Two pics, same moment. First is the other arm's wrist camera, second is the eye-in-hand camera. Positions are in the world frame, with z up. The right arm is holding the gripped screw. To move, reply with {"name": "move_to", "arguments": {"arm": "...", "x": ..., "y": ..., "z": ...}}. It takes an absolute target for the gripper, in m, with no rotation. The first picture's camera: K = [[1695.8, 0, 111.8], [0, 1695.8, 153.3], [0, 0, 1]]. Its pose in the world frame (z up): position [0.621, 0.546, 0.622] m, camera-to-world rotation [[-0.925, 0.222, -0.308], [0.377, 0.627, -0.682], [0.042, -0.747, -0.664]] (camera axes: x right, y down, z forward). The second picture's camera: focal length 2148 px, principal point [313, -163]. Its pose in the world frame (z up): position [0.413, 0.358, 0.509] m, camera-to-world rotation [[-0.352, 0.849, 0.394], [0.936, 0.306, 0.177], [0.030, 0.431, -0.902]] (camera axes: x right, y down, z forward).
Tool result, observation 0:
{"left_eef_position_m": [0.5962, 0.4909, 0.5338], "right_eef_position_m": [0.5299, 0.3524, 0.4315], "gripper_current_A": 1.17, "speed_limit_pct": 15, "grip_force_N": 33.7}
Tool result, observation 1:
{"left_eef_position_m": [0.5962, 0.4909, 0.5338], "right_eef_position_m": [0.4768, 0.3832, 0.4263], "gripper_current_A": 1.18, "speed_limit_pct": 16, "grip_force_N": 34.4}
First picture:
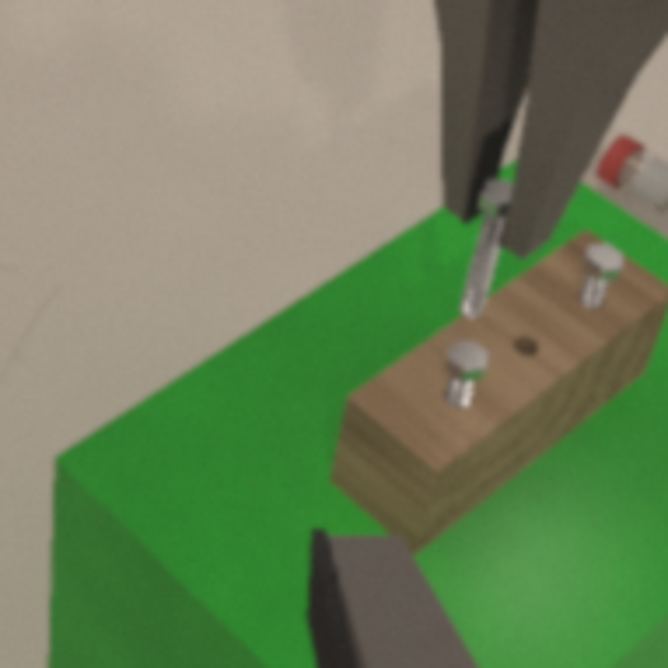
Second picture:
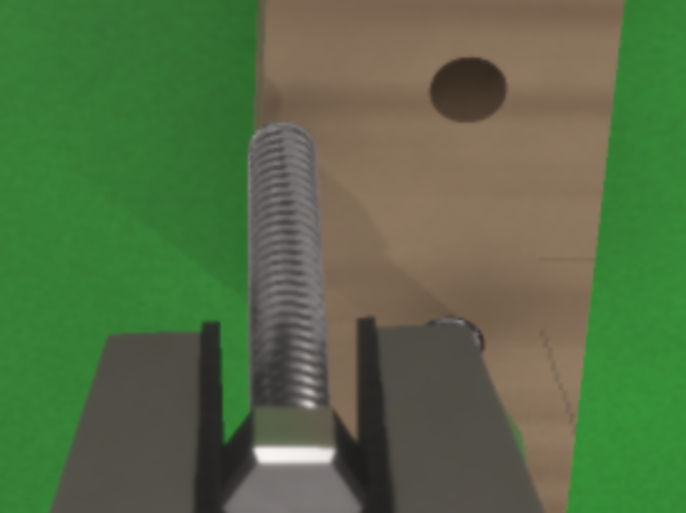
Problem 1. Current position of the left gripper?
[0.5962, 0.4909, 0.5338]

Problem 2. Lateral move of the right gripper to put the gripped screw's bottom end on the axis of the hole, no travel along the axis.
{"name": "move_to", "arguments": {"arm": "right", "x": 0.4707, "y": 0.3924, "z": 0.4263}}
